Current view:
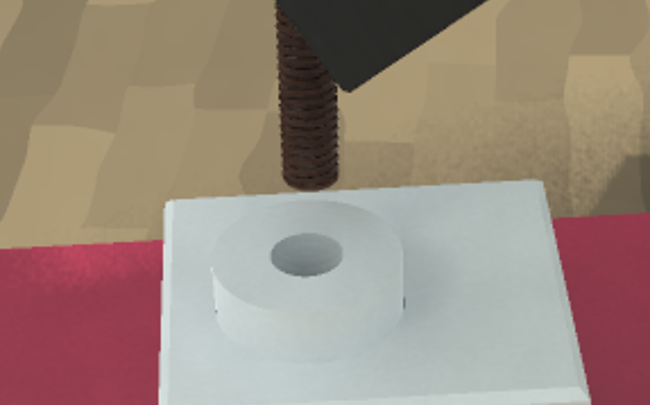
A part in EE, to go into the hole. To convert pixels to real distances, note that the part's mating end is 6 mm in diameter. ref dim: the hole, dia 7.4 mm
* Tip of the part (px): (310, 177)
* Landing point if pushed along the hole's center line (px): (312, 208)
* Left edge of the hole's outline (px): (270, 256)
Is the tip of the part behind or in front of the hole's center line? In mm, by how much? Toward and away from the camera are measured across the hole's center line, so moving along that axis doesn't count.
Behind, 8.1 mm
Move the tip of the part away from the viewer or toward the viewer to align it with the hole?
Toward
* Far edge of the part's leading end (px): (309, 162)
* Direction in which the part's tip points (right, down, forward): [0.02, 0.80, 0.60]
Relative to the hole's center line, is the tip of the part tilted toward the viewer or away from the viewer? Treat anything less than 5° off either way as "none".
none
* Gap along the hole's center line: 3.9 mm
